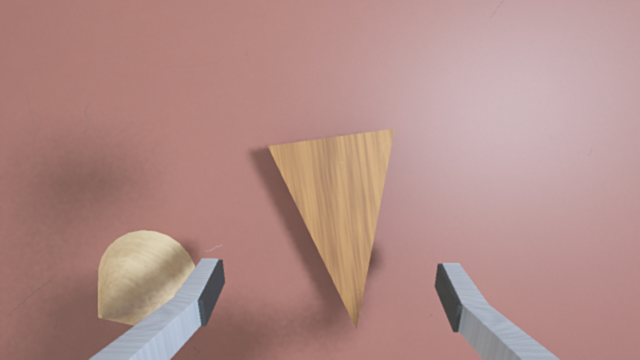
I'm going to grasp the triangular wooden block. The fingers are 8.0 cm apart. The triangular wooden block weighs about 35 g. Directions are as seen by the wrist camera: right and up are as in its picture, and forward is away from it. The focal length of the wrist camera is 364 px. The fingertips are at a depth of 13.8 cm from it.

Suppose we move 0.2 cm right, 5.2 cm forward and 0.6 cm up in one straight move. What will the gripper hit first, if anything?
The table

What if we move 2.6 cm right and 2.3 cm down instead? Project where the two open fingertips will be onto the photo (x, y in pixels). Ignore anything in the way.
(291, 330) and (504, 335)

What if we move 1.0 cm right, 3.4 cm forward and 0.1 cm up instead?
(264, 250) and (434, 253)

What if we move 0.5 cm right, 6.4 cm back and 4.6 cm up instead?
(167, 125) and (565, 128)
